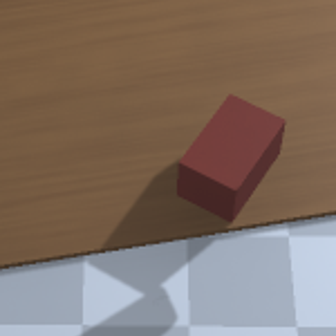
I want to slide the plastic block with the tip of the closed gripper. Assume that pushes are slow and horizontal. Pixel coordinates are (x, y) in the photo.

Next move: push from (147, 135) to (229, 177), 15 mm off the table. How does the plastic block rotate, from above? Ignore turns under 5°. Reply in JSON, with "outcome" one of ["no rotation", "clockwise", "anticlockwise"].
{"outcome": "anticlockwise"}
